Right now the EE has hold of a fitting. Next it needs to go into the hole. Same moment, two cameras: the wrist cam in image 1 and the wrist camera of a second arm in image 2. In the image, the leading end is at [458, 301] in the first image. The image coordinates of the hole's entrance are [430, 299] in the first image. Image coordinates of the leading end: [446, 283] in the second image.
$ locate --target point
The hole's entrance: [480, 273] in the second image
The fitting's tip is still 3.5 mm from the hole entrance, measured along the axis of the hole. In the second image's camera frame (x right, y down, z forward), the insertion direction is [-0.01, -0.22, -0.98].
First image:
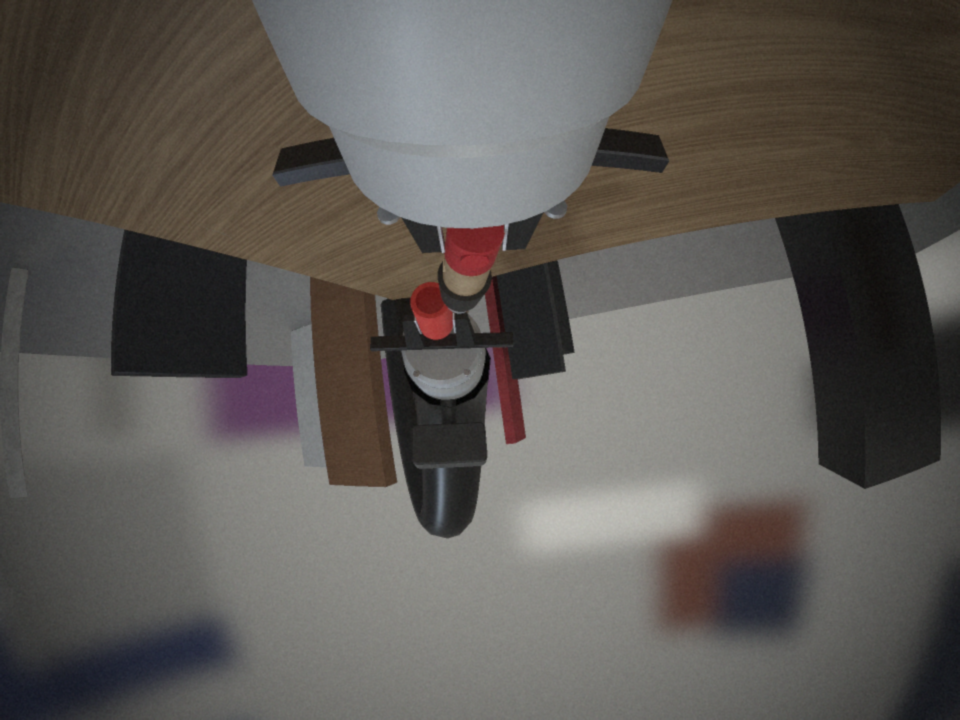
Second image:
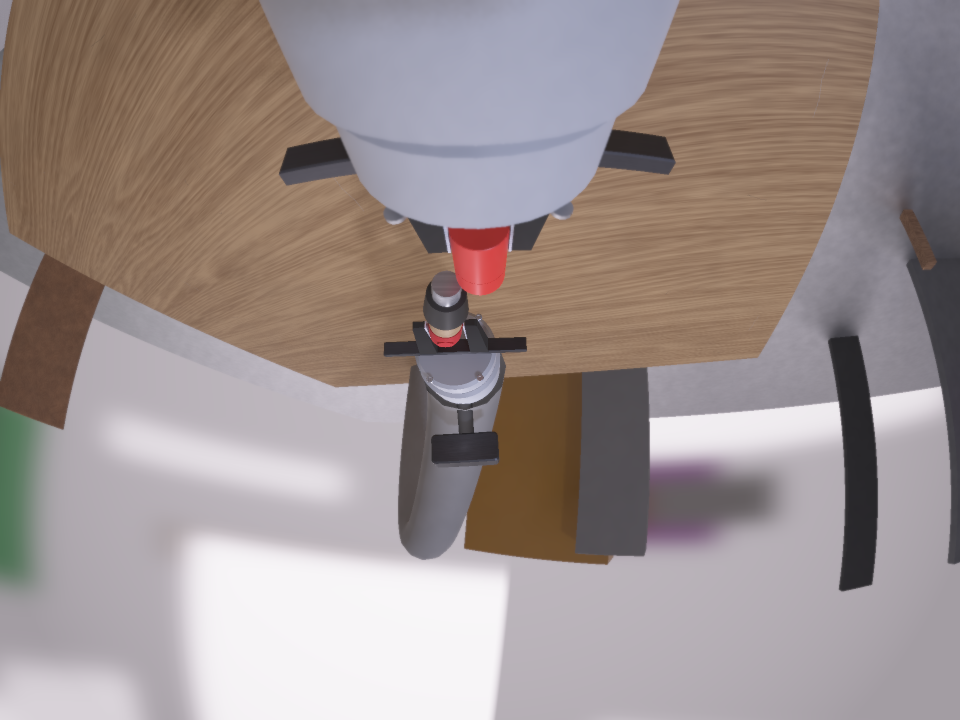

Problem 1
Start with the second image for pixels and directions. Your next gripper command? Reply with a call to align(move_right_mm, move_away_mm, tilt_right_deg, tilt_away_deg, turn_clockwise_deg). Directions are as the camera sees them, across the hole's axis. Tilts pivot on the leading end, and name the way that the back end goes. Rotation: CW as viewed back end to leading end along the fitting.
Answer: align(14.4, 1.1, 6, 0, 0)
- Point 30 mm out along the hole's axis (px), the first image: [423, 273]
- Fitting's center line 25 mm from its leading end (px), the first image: [463, 279]
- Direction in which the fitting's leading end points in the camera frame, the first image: [-0.14, 0.21, 0.97]
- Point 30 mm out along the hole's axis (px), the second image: [481, 300]
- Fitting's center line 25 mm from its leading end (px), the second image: [445, 305]
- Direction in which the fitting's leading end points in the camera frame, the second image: [0.09, -0.23, -0.97]
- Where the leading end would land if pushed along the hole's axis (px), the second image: [445, 280]
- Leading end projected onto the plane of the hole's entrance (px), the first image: [459, 303]

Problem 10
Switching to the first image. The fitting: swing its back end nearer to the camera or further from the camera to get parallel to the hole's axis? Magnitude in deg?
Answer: 1 degree further
